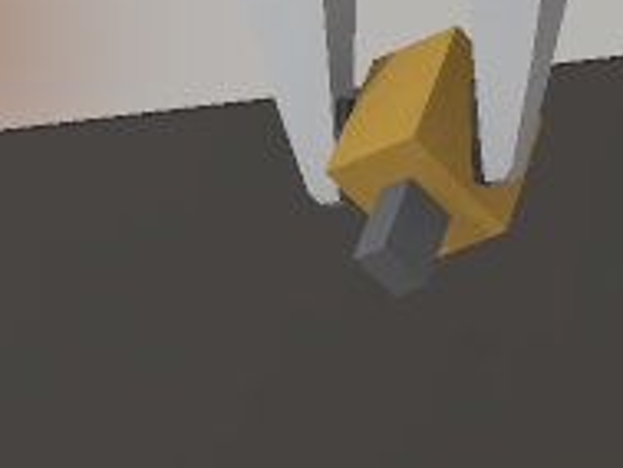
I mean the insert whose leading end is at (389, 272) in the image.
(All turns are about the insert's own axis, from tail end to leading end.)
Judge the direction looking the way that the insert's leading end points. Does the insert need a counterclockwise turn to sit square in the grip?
Yes
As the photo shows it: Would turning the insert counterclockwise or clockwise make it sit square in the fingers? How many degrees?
Clockwise, 17°
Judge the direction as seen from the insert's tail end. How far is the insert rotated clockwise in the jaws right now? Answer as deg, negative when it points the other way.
+17
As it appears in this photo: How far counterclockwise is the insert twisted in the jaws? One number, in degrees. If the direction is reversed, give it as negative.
+17
